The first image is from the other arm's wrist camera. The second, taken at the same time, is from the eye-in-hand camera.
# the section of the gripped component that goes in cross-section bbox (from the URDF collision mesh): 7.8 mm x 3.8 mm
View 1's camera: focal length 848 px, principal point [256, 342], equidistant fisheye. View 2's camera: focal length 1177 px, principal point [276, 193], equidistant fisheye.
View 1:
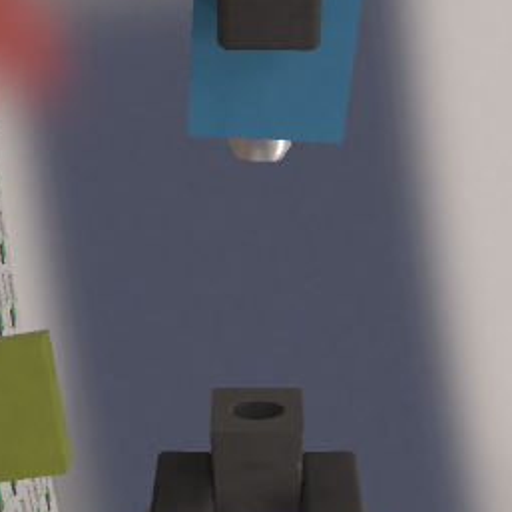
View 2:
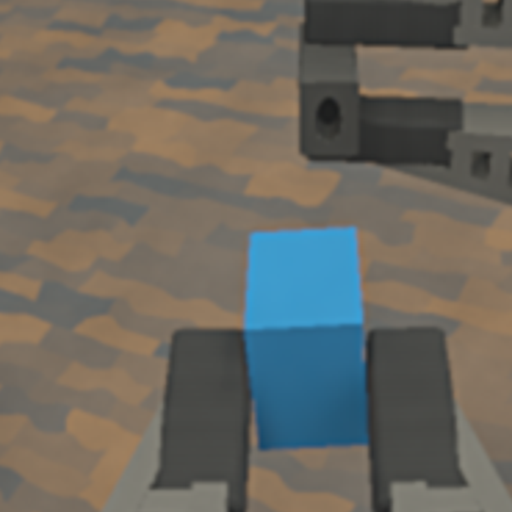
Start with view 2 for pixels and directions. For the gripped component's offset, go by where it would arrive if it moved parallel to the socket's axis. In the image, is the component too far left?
Yes

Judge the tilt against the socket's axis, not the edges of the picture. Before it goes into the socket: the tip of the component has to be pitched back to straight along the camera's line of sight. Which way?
Toward the lens

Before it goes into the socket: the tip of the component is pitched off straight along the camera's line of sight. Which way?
Away from the lens

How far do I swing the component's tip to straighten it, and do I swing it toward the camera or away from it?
4°, toward the camera
